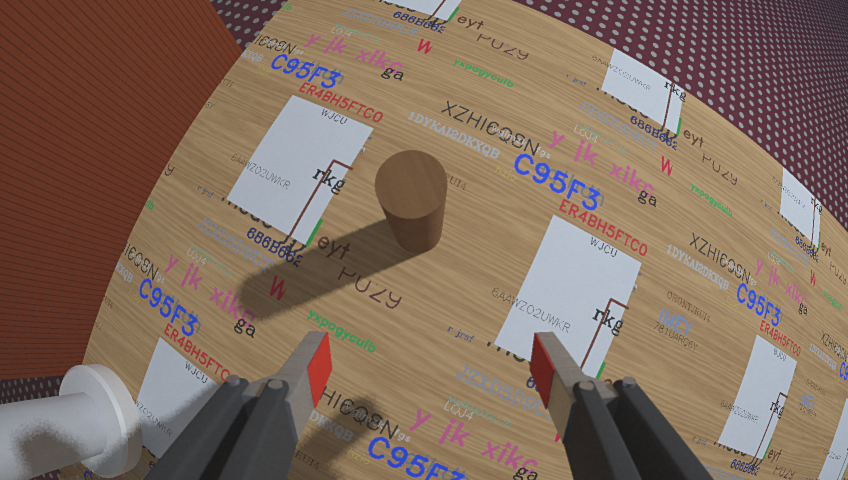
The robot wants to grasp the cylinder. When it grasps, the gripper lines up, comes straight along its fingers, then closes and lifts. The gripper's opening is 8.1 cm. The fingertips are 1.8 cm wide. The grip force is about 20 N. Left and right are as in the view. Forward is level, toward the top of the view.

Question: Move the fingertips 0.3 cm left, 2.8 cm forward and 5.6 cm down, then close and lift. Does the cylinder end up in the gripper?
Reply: No.

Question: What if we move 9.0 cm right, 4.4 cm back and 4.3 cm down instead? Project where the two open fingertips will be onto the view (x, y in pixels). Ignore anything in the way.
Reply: (525, 424) and (656, 407)

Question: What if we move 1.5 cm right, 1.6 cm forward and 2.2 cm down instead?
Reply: (374, 313) and (548, 312)

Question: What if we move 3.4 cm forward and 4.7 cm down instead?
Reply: (354, 279) and (507, 280)

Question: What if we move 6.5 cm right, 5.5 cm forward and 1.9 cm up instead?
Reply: (498, 202) and (679, 208)
